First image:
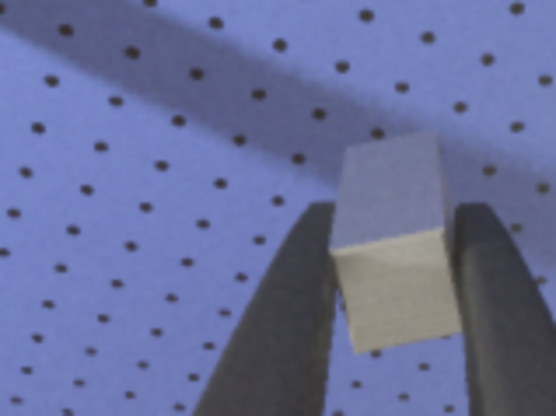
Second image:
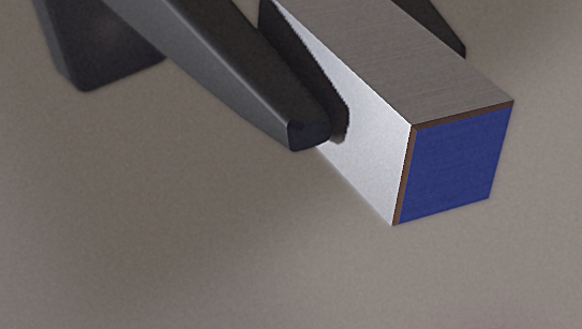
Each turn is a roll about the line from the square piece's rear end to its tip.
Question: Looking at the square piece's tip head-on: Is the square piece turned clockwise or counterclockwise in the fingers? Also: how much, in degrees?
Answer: Clockwise, 13°
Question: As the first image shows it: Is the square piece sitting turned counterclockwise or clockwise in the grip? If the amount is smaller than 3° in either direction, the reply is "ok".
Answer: Counterclockwise
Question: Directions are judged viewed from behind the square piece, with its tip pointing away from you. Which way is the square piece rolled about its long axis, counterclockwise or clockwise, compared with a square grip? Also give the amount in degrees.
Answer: Counterclockwise, 13°
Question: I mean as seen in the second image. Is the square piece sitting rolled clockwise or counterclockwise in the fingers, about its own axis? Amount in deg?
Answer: Clockwise, 13°
